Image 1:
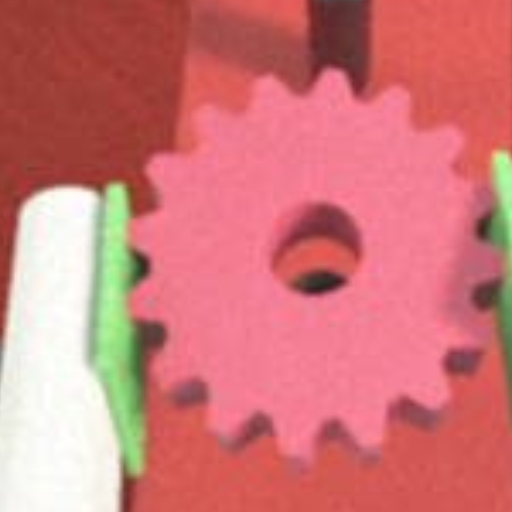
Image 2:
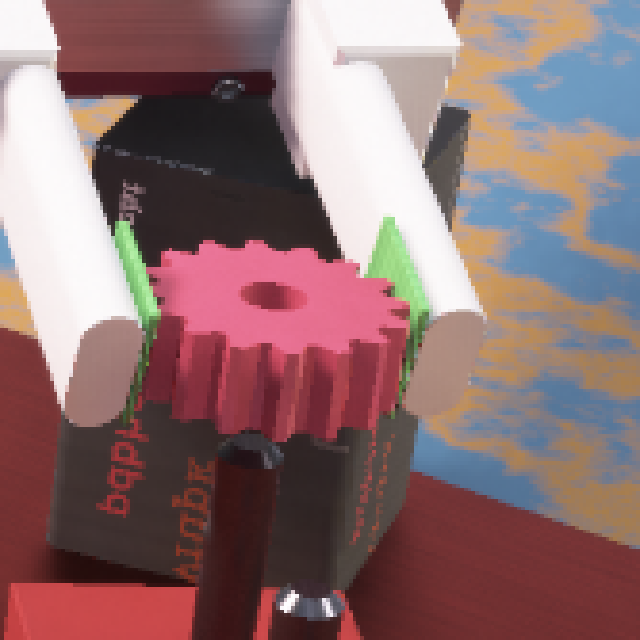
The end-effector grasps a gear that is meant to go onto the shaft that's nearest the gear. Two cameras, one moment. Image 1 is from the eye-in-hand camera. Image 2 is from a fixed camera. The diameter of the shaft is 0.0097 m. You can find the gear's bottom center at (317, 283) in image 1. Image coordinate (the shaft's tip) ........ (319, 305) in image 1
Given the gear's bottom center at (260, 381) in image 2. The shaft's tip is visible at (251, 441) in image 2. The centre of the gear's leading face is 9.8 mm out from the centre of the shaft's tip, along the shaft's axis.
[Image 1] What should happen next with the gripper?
It's lined up and straight, so slide it straight on.
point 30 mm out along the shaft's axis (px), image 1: (314, 228)
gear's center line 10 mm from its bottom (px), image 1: (315, 258)
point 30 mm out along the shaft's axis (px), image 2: (279, 254)
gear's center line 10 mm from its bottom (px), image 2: (270, 319)
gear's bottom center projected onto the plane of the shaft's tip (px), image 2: (251, 441)
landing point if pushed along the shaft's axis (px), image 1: (319, 305)
